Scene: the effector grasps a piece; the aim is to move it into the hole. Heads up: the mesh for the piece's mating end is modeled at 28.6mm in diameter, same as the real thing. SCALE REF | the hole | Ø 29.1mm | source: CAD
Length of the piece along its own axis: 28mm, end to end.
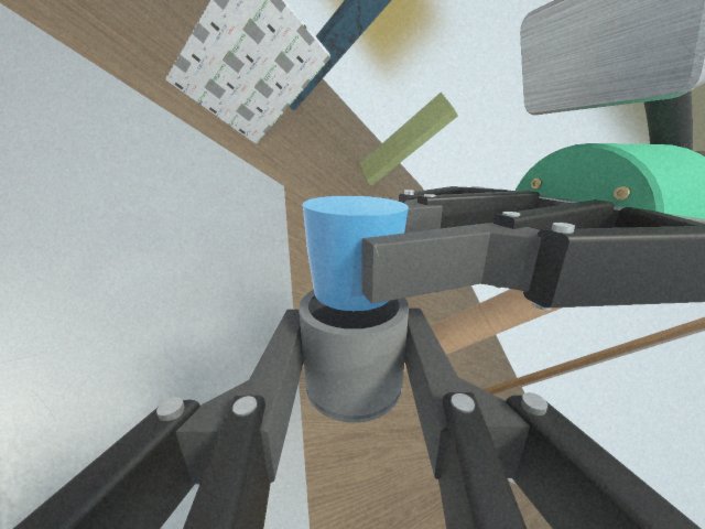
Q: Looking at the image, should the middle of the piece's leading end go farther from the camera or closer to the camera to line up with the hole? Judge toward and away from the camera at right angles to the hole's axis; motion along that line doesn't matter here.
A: closer
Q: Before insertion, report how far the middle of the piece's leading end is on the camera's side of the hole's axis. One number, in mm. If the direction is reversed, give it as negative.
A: -2.9
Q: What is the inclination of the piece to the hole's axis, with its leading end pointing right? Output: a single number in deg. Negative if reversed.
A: -2
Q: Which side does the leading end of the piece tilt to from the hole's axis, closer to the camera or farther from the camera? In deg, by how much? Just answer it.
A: 0 deg
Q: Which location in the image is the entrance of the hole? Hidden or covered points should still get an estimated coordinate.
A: (353, 303)
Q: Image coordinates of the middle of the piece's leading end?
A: (353, 290)
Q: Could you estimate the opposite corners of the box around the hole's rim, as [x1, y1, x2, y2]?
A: [308, 283, 399, 328]
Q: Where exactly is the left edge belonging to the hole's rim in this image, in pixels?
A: (308, 303)
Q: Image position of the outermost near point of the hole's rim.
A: (354, 329)
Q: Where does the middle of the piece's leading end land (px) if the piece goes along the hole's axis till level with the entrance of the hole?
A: (353, 298)
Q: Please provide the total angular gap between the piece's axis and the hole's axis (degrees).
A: 2
